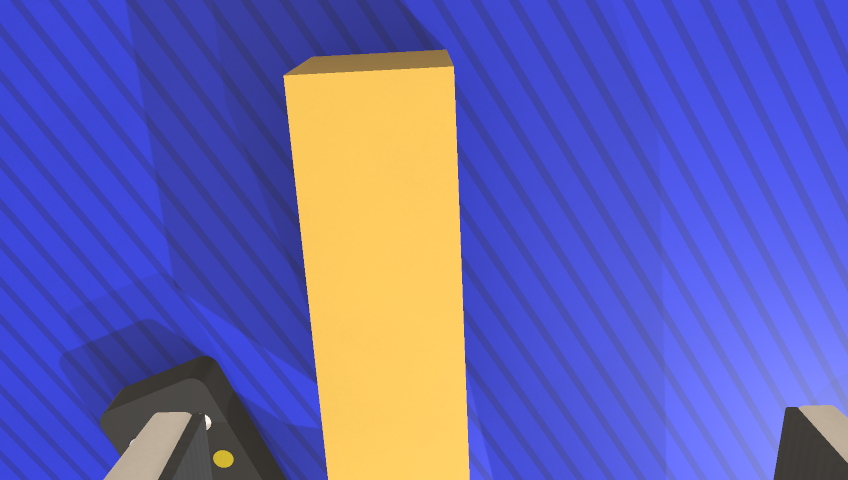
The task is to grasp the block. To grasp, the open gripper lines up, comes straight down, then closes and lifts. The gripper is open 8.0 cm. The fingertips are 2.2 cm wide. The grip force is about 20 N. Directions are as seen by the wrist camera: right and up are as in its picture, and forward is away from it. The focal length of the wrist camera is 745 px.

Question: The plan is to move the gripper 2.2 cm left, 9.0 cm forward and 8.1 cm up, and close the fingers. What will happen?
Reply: It's held firmly, and lifts cleanly.

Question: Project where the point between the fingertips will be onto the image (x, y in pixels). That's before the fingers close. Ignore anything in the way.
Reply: (379, 60)

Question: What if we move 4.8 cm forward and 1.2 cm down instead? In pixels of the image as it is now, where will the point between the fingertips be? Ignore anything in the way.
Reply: (471, 459)

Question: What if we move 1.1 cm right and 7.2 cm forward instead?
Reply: (512, 380)

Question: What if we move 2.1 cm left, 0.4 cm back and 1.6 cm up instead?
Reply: (341, 370)

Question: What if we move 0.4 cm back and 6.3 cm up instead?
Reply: (496, 23)
